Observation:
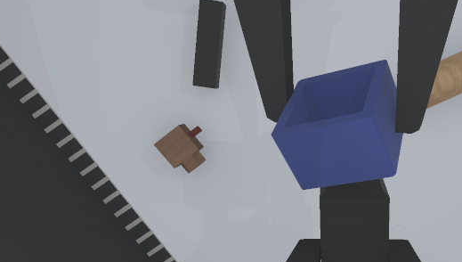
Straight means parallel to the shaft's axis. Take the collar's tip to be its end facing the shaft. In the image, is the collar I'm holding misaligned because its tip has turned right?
Yes
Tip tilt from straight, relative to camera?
21° away from the camera.
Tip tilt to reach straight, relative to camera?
21° toward the camera.
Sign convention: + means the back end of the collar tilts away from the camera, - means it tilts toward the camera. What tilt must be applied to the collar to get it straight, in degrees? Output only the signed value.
+21
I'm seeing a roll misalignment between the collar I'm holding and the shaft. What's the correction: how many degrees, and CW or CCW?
18° CCW
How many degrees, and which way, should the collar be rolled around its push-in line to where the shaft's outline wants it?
18° counterclockwise.
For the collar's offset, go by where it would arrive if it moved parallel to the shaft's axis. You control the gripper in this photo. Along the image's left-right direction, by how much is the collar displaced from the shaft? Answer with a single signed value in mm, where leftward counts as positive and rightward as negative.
-0.8 mm
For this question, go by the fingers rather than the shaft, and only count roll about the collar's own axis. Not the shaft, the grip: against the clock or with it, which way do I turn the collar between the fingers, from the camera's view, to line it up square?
with
